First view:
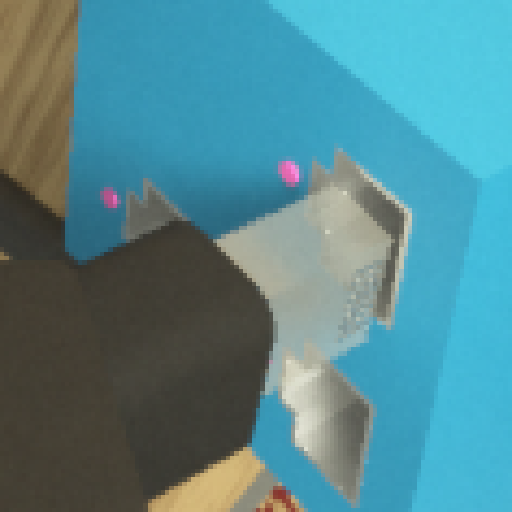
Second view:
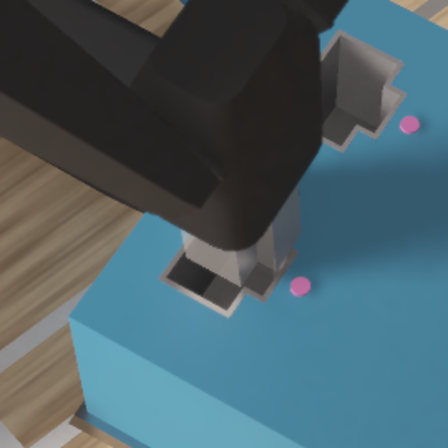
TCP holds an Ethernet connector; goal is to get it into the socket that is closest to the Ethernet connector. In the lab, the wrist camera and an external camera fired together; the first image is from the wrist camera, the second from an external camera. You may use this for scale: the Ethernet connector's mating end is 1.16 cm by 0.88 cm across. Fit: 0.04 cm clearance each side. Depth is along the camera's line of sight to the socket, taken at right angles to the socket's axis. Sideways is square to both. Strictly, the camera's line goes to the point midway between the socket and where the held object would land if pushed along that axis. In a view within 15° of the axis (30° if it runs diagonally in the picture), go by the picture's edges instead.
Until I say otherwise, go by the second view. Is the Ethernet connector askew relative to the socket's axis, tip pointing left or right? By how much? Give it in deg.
3° right
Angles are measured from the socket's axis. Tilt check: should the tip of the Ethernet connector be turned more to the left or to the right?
left
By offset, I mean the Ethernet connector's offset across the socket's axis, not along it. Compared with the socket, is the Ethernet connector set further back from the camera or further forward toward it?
Further back
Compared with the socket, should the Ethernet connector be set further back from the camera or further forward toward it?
Further forward
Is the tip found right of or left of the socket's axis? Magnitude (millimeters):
1.6 mm right
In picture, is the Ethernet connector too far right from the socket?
Yes
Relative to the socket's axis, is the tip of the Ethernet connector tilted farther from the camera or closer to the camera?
farther
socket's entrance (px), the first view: (363, 238)
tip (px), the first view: (352, 261)
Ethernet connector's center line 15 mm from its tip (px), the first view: (214, 331)
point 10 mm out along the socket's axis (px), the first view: (271, 292)
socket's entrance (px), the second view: (228, 248)
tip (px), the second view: (243, 228)
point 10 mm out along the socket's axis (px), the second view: (227, 202)
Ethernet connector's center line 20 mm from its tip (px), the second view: (232, 143)
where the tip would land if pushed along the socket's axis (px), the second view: (243, 231)
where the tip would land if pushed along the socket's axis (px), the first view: (358, 258)
